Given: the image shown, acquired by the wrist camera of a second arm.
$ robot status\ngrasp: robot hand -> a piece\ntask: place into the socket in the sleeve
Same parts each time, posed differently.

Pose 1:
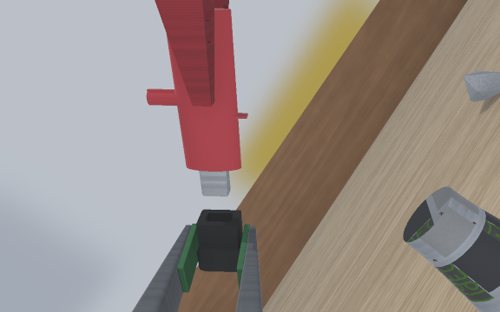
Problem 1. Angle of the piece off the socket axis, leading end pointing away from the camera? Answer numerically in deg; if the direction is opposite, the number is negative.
0

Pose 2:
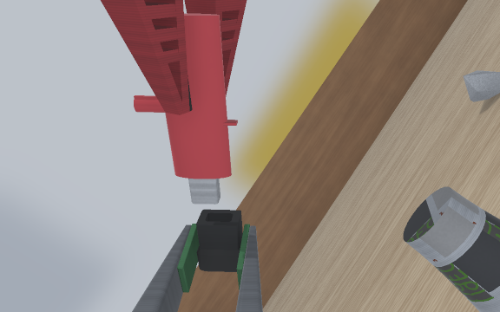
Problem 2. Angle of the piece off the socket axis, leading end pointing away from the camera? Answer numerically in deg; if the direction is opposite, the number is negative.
0

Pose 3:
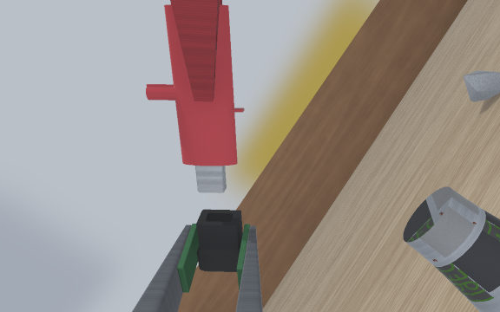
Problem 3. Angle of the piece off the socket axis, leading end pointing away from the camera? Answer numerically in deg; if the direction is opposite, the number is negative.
-8

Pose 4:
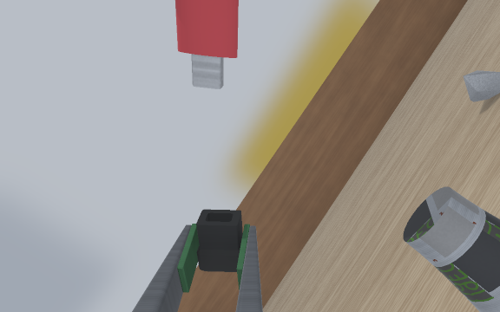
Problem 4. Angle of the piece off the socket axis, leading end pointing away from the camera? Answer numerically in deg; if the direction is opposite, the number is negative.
0

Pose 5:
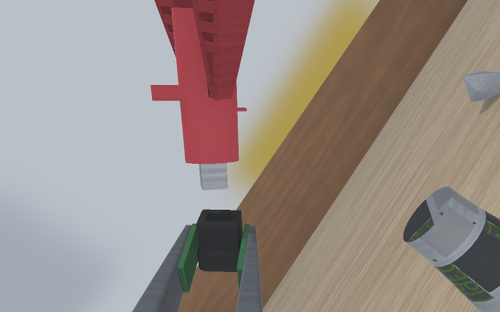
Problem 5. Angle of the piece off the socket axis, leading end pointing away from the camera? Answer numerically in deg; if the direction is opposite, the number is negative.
-8

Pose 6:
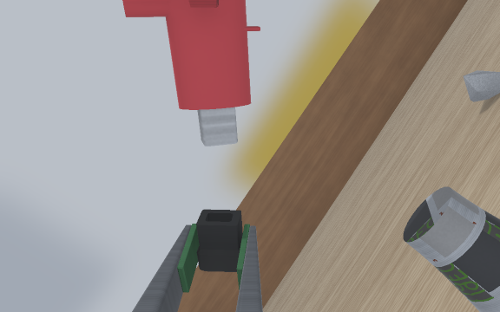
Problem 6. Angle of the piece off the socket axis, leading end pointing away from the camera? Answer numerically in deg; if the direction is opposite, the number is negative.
-2

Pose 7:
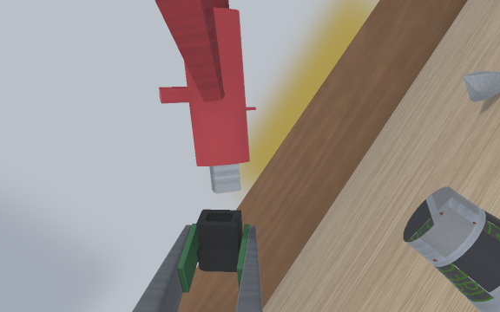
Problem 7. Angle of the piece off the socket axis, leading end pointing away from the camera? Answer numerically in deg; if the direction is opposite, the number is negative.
-13

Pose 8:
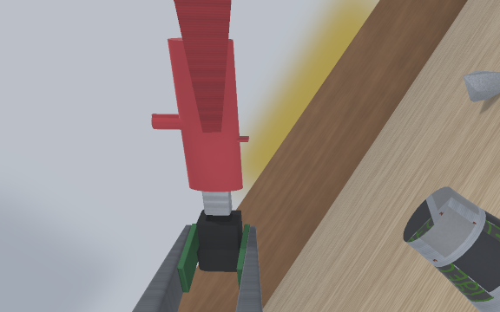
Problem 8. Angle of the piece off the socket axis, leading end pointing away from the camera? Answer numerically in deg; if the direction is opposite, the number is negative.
0
